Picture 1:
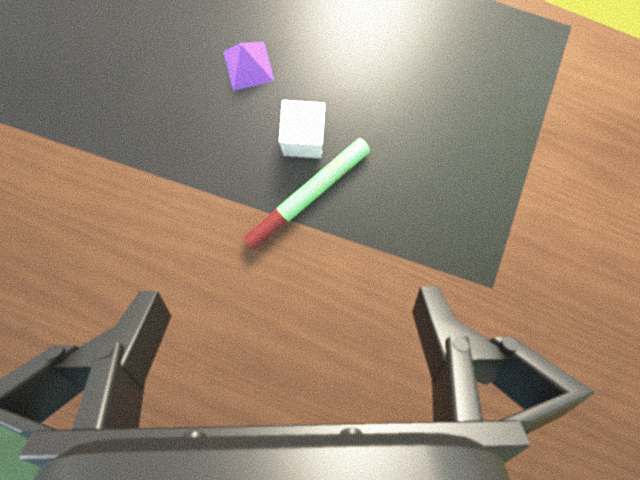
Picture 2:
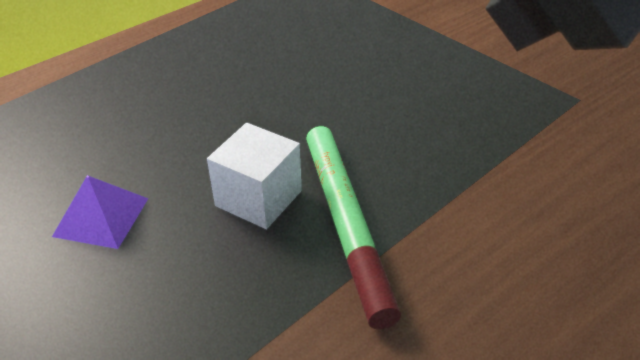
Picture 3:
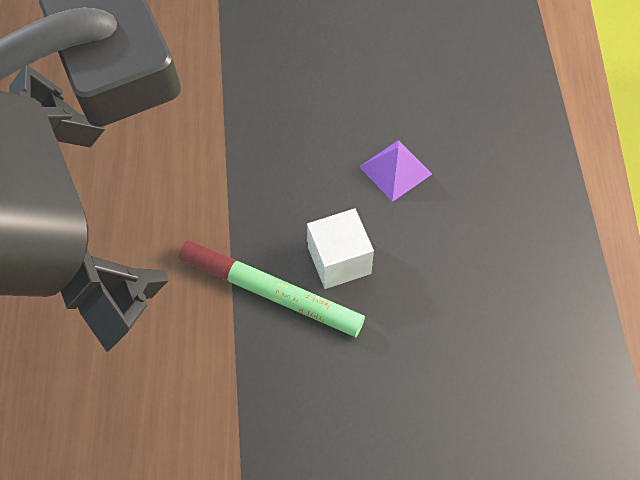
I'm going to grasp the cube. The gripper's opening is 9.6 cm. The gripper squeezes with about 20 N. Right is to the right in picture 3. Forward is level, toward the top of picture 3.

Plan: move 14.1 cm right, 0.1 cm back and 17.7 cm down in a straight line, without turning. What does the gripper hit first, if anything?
The cube
